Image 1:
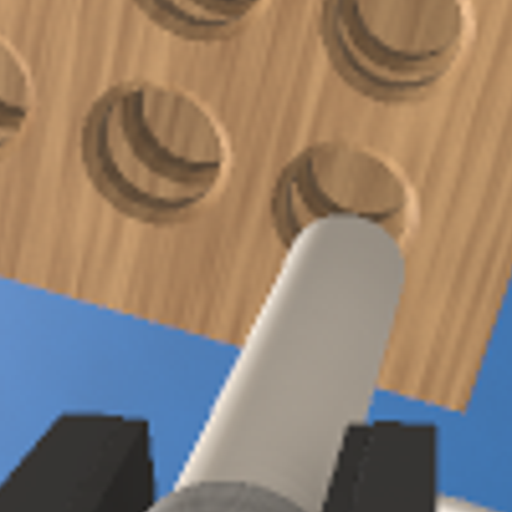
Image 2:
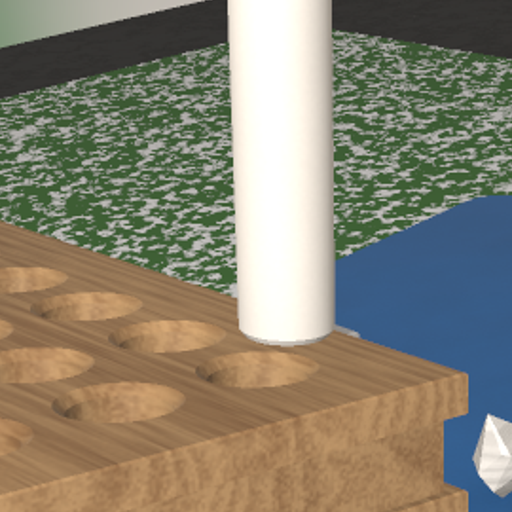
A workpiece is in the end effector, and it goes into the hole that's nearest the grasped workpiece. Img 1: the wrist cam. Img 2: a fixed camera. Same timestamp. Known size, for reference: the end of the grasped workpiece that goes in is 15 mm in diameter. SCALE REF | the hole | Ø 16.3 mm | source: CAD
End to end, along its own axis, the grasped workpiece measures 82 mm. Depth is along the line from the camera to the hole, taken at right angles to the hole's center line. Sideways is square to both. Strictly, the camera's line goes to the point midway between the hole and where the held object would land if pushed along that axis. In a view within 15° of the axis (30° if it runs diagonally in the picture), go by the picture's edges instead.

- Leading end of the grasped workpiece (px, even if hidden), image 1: (348, 266)
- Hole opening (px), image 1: (345, 212)
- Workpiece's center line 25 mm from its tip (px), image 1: (319, 343)
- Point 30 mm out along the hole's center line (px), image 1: (316, 286)
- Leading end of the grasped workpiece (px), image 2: (287, 332)
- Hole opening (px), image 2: (257, 369)
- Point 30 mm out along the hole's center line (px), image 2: (248, 179)
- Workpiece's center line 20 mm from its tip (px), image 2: (284, 205)
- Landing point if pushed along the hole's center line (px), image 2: (288, 372)
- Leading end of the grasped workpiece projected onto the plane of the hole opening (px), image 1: (353, 250)
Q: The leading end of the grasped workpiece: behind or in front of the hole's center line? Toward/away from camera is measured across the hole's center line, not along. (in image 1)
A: Behind
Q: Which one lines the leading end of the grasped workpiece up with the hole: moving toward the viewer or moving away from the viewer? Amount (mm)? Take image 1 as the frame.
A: 4.7 mm toward
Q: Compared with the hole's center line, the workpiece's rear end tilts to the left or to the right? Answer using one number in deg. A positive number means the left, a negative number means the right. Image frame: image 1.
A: +0.4
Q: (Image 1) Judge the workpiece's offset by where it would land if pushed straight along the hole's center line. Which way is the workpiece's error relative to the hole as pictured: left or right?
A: Right
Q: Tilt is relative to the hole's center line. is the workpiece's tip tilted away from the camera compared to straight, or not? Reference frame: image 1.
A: no
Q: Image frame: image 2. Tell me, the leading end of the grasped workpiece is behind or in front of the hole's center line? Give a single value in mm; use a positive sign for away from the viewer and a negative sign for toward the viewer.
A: -2.5
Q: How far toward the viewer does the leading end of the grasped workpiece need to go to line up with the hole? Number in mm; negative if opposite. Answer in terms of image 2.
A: -2.5
